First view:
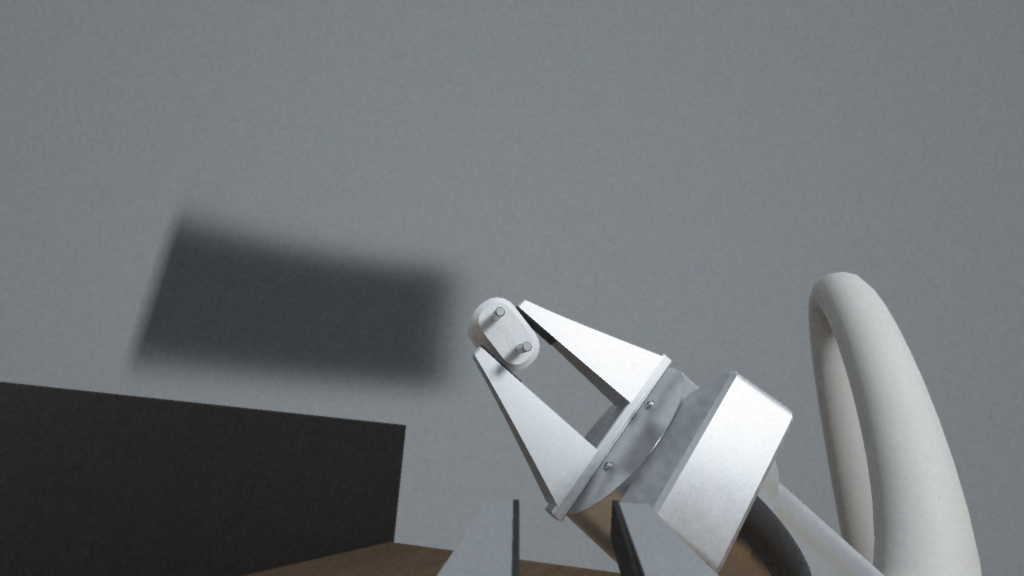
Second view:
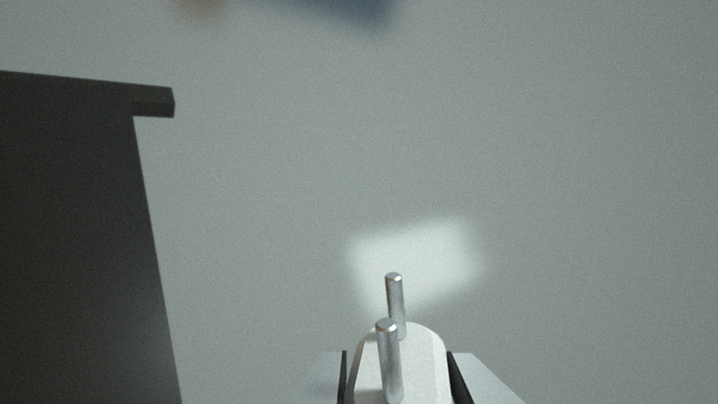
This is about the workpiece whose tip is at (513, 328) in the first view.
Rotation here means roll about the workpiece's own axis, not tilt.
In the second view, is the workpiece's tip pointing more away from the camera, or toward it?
Toward
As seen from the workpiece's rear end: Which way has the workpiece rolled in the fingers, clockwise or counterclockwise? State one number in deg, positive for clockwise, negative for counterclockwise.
-9.2
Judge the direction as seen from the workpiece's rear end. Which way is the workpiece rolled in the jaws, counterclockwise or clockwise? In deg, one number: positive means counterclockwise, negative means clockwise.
9.2
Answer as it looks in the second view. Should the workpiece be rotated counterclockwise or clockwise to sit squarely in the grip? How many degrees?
9.2° counterclockwise
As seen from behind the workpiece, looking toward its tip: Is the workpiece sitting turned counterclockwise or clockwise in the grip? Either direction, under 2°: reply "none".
Counterclockwise
